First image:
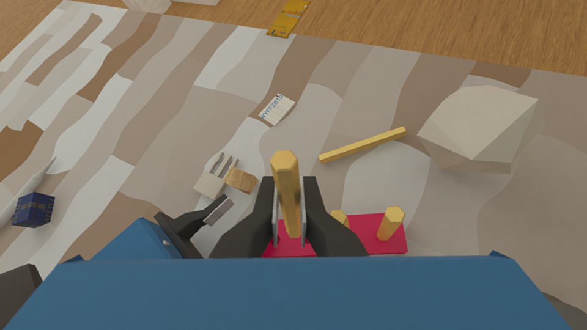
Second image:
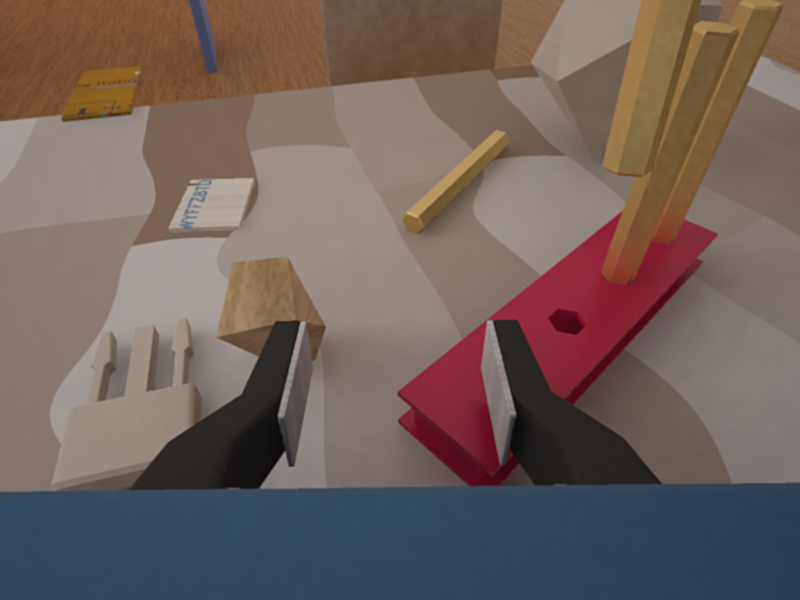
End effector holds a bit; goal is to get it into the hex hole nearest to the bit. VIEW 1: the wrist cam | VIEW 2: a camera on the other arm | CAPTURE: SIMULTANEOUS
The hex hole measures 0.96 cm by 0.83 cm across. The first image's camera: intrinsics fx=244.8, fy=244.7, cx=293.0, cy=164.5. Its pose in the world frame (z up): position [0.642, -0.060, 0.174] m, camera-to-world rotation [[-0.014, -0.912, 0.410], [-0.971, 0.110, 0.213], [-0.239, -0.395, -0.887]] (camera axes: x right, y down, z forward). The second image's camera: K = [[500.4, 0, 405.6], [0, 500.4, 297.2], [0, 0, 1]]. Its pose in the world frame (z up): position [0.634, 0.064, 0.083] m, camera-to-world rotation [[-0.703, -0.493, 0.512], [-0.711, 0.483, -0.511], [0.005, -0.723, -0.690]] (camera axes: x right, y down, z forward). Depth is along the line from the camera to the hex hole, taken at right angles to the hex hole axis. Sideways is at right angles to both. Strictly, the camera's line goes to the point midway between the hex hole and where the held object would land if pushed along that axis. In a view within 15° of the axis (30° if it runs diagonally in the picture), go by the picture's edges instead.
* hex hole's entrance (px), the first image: [308, 237]
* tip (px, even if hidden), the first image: [294, 231]
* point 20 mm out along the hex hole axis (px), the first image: [302, 233]
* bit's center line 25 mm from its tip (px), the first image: [292, 215]
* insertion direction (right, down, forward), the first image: [0.24, 0.40, 0.89]
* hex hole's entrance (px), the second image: [567, 321]
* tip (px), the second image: [626, 171]
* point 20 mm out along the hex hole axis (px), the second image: [587, 260]
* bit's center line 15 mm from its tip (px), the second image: [648, 87]
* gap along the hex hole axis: 43.1 mm
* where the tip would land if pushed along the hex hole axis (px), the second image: [573, 325]
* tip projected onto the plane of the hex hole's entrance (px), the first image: [308, 240]
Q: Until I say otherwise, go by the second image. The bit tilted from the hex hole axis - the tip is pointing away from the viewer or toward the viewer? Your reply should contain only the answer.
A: toward
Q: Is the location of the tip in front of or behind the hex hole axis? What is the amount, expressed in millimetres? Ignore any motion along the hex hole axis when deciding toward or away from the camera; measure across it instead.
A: 0.7 mm in front
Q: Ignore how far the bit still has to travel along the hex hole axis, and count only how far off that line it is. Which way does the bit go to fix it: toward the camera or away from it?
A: Away from the camera, 0.7 mm.
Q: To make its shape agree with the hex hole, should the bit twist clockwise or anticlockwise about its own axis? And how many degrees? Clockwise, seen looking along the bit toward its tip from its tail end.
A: 2° clockwise
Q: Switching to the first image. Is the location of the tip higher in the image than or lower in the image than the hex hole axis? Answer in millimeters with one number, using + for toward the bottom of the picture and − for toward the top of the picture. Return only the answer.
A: 1.9
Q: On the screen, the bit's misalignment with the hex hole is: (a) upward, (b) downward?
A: (b) downward
